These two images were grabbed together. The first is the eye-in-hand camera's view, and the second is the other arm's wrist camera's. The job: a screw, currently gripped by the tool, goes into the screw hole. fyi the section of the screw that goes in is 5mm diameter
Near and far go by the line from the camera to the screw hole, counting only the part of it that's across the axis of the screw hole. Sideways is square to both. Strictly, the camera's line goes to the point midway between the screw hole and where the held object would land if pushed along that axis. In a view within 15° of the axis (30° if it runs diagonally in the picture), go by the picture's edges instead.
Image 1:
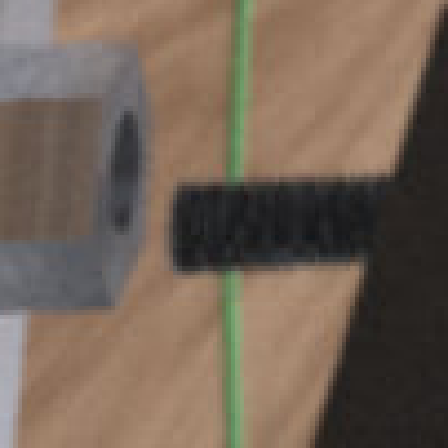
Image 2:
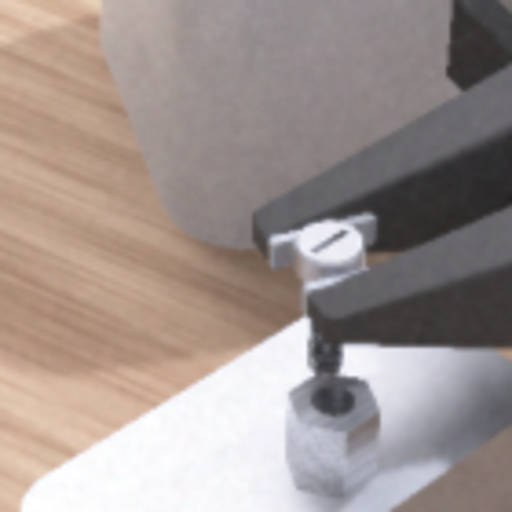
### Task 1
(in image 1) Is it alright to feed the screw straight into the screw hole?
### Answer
No. Shift the screw 2.9 mm up in the image and 4.3 mm toward the camera. Then guide it straight in.
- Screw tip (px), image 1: [176, 228]
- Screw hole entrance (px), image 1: [125, 171]
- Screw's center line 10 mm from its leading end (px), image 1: [354, 219]
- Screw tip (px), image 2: [324, 365]
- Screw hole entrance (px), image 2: [333, 401]
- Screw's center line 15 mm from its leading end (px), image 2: [328, 282]
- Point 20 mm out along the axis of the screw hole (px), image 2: [338, 286]
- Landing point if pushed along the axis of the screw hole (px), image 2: [324, 376]
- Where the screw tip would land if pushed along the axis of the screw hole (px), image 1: [140, 229]
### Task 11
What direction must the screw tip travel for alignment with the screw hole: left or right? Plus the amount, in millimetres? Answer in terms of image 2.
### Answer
1.4 mm right
